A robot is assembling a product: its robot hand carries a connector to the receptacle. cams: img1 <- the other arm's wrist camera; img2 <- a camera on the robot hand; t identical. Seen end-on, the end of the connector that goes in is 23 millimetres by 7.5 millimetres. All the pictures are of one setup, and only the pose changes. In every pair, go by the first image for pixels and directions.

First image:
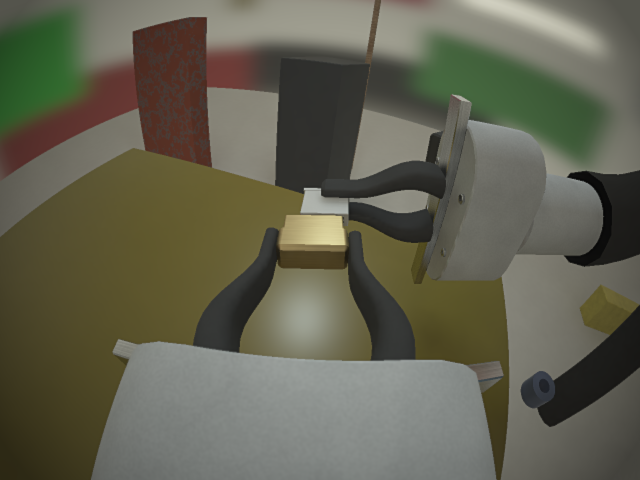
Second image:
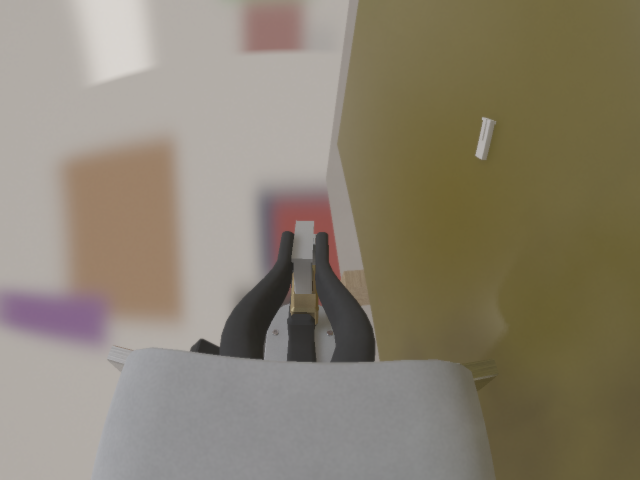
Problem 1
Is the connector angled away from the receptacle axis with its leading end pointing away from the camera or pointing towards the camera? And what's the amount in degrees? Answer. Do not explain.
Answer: away, 1 degree

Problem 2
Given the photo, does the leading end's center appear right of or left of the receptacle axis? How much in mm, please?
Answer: right, 4.8 mm

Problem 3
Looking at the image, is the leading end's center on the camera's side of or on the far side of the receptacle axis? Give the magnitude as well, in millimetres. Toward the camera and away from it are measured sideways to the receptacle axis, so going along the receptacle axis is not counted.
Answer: camera's side, 0.2 mm

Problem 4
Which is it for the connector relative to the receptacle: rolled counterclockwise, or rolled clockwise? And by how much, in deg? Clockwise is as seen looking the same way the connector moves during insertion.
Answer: clockwise, 2 degrees

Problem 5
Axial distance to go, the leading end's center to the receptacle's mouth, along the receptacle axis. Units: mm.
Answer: 3.5 mm

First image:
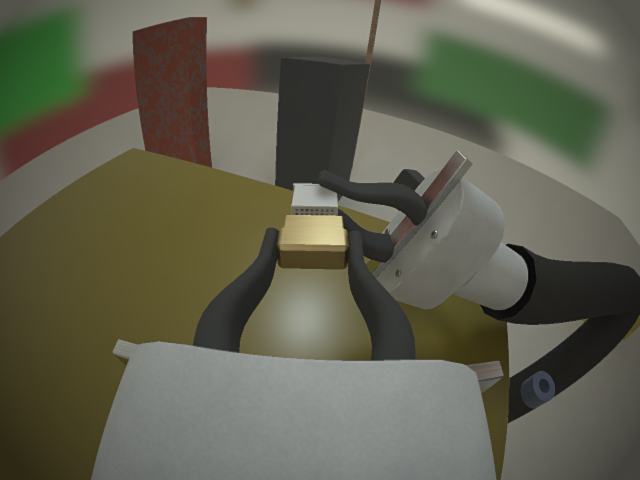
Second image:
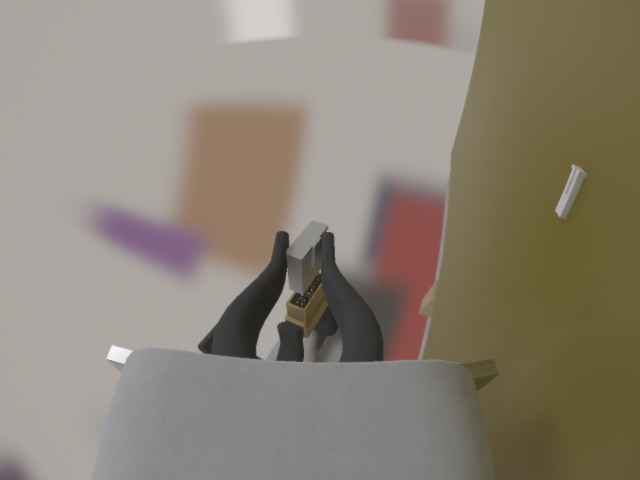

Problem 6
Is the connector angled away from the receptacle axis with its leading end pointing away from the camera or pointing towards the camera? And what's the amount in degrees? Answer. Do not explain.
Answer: 0 degrees

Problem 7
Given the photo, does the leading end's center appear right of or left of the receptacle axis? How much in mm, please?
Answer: 0.0 mm

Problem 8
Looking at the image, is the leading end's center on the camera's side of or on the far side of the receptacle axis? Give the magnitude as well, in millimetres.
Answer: 0.0 mm

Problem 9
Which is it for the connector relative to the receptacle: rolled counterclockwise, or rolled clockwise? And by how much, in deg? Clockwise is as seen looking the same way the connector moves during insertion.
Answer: 0 degrees

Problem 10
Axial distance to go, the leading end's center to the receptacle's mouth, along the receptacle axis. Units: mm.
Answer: 9.6 mm

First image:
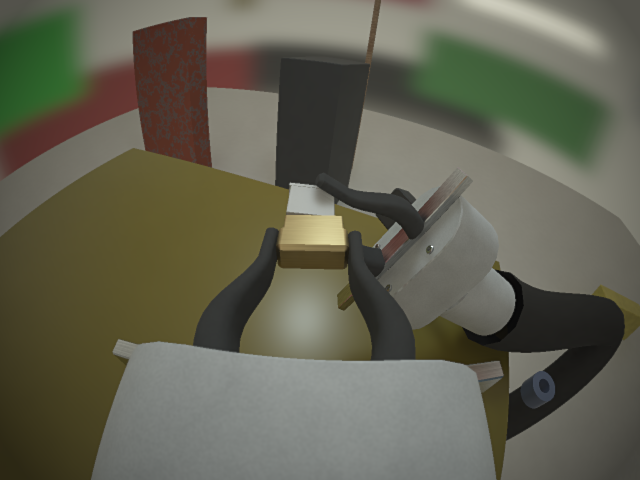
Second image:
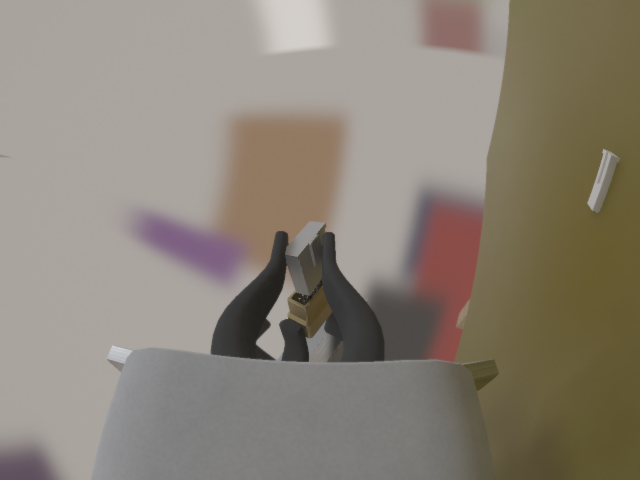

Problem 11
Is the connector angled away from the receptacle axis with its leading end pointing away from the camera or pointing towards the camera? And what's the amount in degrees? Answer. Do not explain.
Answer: away, 8 degrees

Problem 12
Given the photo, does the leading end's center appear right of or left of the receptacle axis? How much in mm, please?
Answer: left, 2.1 mm

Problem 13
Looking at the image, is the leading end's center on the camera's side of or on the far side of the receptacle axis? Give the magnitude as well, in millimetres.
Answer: far side, 0.3 mm

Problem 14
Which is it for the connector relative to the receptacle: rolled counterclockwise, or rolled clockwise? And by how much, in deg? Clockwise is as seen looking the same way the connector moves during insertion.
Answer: counterclockwise, 6 degrees

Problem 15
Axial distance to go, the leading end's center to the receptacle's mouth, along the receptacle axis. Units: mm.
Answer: 3.5 mm

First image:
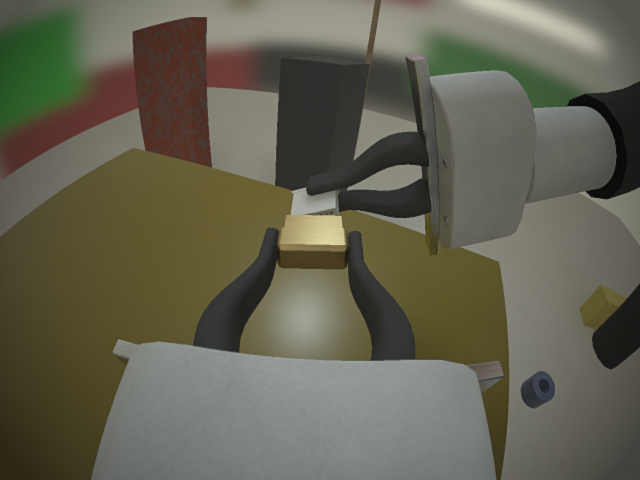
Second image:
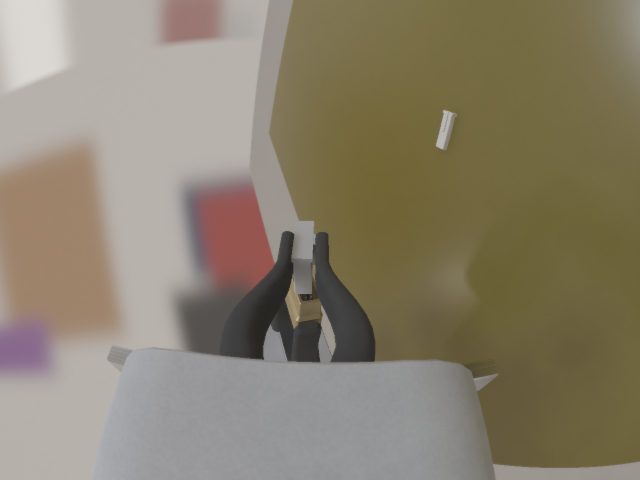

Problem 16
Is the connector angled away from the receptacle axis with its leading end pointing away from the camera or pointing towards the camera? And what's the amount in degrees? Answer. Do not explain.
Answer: away, 5 degrees

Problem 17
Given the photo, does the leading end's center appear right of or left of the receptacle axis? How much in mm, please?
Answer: right, 0.1 mm

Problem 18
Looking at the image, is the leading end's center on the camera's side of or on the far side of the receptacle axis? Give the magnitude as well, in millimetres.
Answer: camera's side, 0.1 mm

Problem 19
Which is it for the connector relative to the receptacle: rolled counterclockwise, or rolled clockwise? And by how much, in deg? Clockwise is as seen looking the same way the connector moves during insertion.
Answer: clockwise, 18 degrees

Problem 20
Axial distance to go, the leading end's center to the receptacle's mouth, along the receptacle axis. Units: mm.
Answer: 4.3 mm

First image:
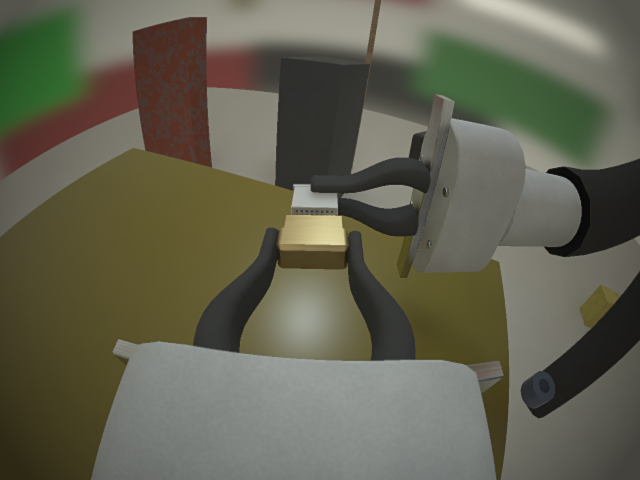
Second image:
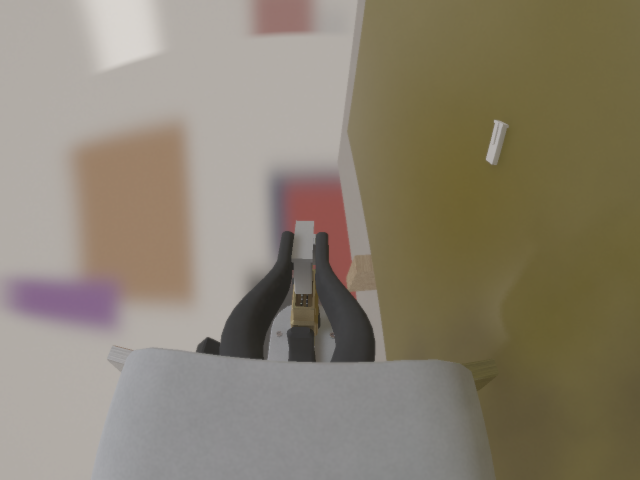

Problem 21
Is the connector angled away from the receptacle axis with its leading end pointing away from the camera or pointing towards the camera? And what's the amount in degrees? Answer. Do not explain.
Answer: 0 degrees

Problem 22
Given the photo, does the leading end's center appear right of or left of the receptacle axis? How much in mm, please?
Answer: 0.0 mm

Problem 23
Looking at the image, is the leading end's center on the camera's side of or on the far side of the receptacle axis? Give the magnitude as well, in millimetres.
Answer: 0.0 mm

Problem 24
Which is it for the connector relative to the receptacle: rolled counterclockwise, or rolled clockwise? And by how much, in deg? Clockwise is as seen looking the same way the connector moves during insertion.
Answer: 0 degrees

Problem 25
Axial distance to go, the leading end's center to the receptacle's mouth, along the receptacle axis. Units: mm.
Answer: 8.7 mm
